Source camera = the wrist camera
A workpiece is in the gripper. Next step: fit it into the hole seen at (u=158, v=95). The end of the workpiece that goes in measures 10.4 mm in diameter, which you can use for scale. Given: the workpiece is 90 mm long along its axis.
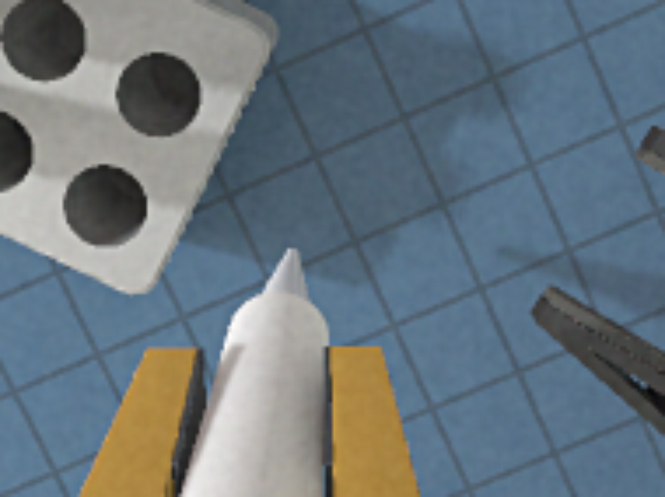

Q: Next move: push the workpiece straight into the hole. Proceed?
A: Not yet. Move the workpiece 23.0 mm to the left and 27.9 mm toward the top of the picture. Then guide it straight in.

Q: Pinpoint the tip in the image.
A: (292, 253)

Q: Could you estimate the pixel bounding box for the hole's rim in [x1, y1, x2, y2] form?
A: [116, 52, 201, 137]

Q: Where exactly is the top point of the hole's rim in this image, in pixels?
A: (158, 52)

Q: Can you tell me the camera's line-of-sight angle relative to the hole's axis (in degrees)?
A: 12

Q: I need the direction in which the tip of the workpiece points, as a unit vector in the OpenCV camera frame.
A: [0.03, -0.14, 0.99]

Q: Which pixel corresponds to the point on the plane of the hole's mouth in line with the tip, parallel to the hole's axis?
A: (292, 253)

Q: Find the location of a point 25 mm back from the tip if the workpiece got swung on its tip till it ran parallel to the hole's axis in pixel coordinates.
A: (288, 301)
